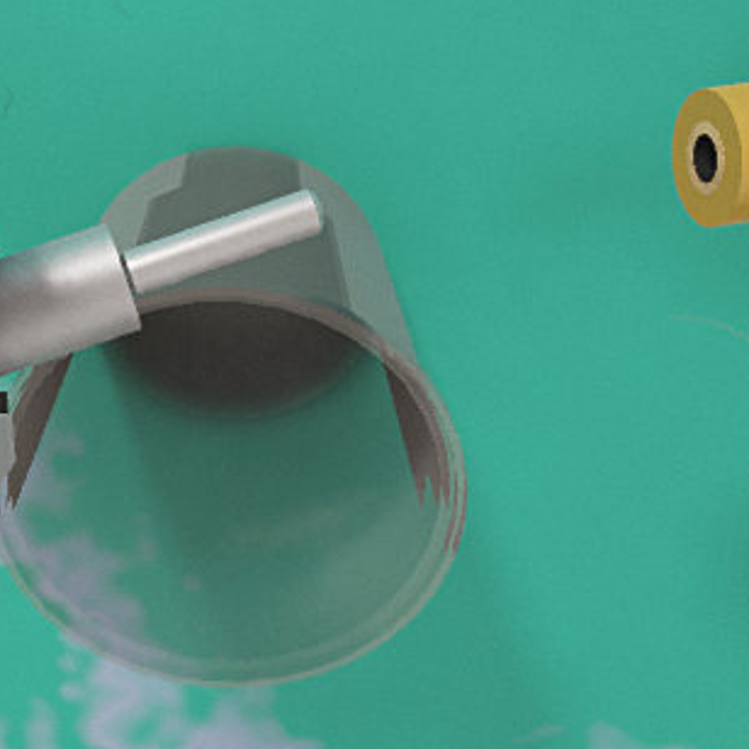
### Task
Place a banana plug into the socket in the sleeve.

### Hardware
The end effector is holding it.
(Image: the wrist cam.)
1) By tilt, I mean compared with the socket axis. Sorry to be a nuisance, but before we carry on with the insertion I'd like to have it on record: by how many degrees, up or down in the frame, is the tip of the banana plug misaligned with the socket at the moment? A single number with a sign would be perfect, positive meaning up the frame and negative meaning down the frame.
+11°
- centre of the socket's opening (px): (705, 158)
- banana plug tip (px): (318, 209)
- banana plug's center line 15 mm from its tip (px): (156, 264)
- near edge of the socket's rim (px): (718, 156)
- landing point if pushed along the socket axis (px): (704, 158)
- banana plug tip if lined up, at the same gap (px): (318, 209)
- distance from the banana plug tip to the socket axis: 0.1 mm
